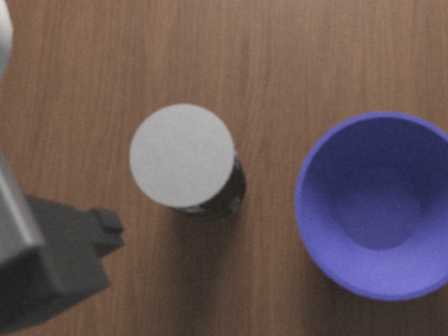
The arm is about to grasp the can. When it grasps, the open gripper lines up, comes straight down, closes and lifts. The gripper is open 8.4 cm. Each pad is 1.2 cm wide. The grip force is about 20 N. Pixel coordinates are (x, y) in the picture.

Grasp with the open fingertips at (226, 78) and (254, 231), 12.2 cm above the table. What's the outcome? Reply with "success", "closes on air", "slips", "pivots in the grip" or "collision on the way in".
slips
